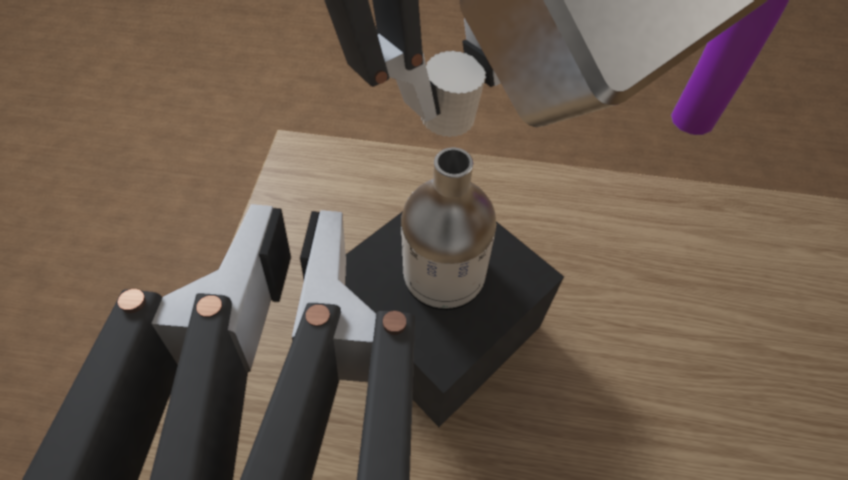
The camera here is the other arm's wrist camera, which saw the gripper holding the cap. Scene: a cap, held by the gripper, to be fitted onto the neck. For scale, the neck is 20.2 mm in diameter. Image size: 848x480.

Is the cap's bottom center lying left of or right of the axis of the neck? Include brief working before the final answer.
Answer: Bottom at [447, 116], neck at [453, 161]
Gap along the axis ≈ 35.4 mm
Pushed straight on, it lands at [444, 166]
Its miss has a component of 9.1 px left
Scale that way ≈ 1.96 px/mm
Offset = 9.1 / 1.96 = 4.6 mm
So: Left
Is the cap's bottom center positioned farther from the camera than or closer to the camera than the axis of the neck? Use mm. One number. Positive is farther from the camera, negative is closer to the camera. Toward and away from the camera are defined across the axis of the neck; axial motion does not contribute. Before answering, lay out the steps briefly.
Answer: Bottom at [447, 116], neck at [453, 161]
Gap along the axis ≈ 35.4 mm
Pushed straight on, it lands at [444, 166]
Its miss has a component of 5.7 px closer to the camera
Scale that way ≈ 1.51 px/mm
Offset = 5.7 / 1.51 = 3.8 mm
So: -3.8
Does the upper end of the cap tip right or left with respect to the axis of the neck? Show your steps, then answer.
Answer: Bottom at [447, 116]
20 mm back along its center line: [453, 82]
If it were straight, that would be at [449, 81]
The difference has a component of 4.3 px right
At about 2.37 px/mm, that's 4.3 / 2.37 = 1.8 mm
Its upper end leans asin(1.8 / 20) = 5° that way, so its bottom points left
So: Right
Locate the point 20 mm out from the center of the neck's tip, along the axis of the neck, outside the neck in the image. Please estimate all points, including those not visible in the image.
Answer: [456, 134]
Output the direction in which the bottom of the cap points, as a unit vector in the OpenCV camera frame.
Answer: [-0.10, 0.51, 0.85]
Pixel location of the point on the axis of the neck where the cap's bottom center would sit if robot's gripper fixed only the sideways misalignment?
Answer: [458, 110]
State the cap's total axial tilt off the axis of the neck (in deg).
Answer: 5
